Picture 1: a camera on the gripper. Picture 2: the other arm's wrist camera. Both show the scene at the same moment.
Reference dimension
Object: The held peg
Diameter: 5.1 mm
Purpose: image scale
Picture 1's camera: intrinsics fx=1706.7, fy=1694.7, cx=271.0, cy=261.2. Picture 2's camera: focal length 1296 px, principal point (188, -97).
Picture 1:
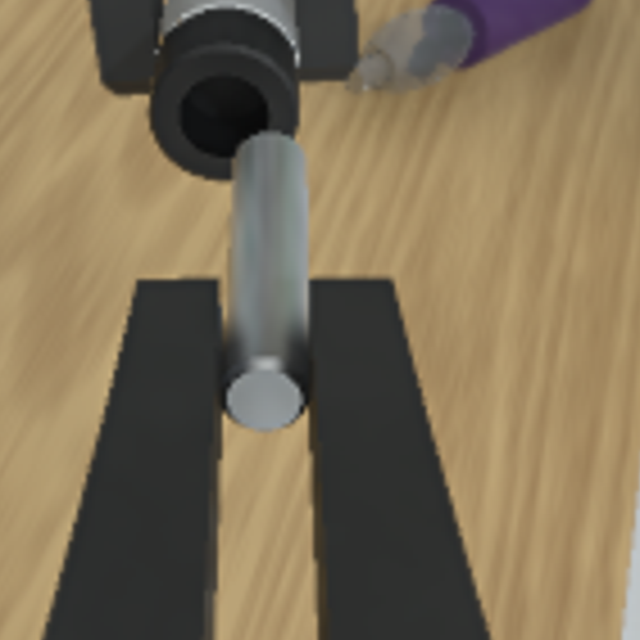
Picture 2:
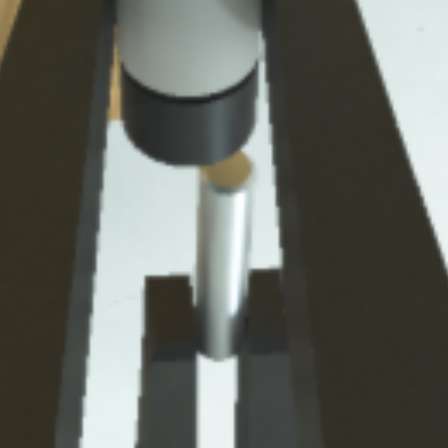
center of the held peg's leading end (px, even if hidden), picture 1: (270, 161)
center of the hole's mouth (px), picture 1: (224, 116)
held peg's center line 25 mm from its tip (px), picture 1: (265, 364)
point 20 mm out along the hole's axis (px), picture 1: (216, 247)
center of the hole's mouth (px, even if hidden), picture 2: (188, 116)
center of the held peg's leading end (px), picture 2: (227, 167)
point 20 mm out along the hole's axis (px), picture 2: (188, 260)
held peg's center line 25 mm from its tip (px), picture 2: (219, 322)
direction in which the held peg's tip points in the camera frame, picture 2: [0.01, -0.75, -0.67]
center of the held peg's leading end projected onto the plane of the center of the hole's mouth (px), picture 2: (229, 112)
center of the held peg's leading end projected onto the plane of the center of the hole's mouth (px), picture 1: (270, 119)

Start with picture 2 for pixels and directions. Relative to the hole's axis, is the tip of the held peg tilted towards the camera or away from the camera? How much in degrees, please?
towards, 2°

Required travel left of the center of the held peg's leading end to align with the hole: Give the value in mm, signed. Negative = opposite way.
3.3

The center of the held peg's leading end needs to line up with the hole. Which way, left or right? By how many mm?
left, 3.3 mm

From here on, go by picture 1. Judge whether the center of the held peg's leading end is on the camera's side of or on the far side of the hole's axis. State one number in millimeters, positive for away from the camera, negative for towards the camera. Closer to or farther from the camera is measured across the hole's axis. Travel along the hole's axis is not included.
0.1
